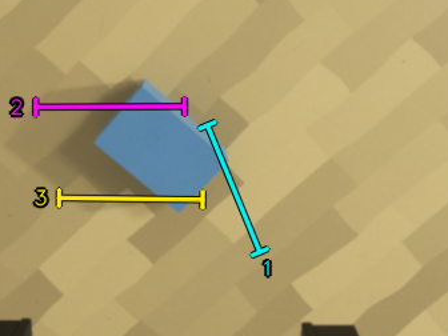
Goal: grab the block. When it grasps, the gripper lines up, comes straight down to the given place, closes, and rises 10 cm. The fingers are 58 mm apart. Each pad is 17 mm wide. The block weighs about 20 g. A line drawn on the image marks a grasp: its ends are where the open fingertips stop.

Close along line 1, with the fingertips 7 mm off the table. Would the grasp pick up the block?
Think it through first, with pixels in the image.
Open fingertips: (207, 125) and (259, 252)
Way in: a finger hits the block at (186, 135).
Answer: No.
